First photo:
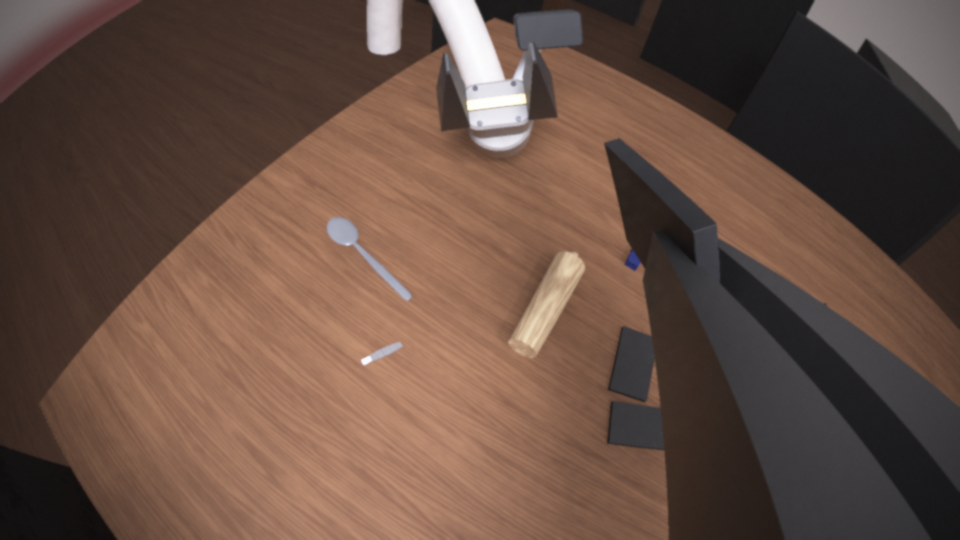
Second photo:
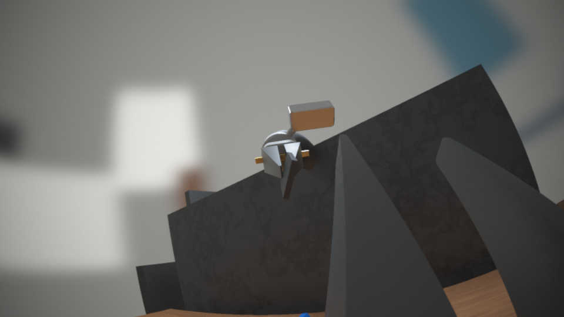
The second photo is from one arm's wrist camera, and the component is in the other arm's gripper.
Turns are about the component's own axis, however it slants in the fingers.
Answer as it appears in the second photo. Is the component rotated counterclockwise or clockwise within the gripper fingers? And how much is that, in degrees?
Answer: clockwise, 21 degrees
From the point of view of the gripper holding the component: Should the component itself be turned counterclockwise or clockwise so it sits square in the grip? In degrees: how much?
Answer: clockwise, 21 degrees
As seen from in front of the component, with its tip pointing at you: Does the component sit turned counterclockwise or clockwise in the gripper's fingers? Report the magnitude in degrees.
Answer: clockwise, 21 degrees
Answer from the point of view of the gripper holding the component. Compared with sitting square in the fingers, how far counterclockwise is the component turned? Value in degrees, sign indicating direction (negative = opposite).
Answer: +21
